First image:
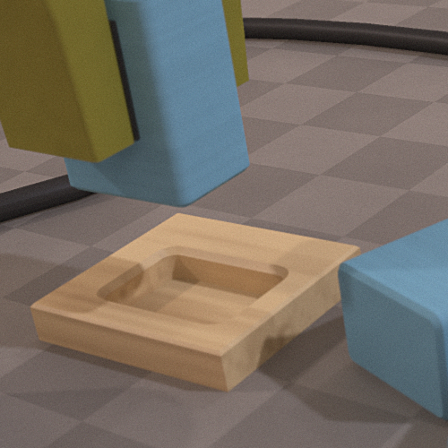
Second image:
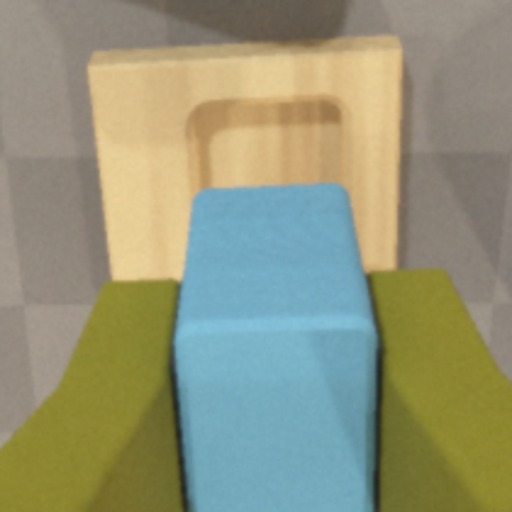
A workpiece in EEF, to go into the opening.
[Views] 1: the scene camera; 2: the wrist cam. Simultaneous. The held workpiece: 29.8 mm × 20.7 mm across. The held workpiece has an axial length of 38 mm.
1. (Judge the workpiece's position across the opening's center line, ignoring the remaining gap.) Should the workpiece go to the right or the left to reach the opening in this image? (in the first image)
The right
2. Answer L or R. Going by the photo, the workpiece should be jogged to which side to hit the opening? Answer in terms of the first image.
R
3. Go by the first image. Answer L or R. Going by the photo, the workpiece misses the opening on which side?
L
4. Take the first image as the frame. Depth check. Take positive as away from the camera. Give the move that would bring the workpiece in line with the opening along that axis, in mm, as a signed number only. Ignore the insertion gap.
-2.0
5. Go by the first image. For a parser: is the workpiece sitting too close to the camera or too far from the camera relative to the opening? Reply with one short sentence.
It is too far from the camera.
